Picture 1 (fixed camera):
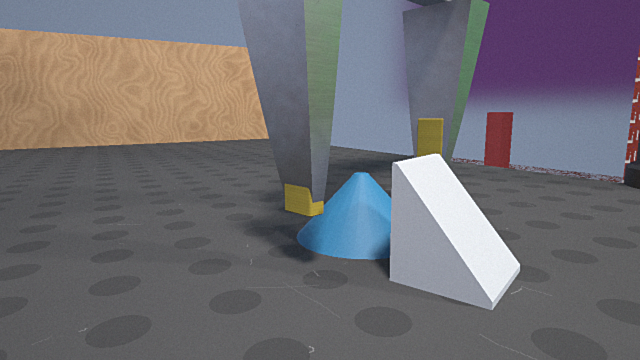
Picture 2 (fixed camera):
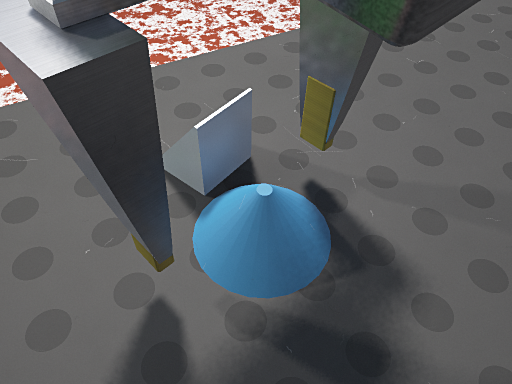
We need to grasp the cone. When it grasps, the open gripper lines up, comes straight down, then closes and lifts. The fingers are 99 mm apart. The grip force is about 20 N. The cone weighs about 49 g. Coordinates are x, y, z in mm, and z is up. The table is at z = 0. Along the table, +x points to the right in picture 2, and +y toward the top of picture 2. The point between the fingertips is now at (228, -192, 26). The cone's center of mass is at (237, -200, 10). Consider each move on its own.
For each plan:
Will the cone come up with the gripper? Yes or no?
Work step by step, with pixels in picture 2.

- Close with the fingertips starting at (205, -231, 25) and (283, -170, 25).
Open fingertips: (192, 258) and (349, 161)
Their height above the table: 25 mm
Way in: clear.
The fingers overlap it by 11 mm from their tips.
They meet a corner or a slope.
That's too steep for friction to hold.
Answer: No

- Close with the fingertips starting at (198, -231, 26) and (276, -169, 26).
Open fingertips: (175, 257) and (336, 159)
Their height above the table: 26 mm
Way in: clear.
The fingers overlap it by 10 mm from their tips.
They meet a corner or a slope.
That's too steep for friction to hold.
Answer: No
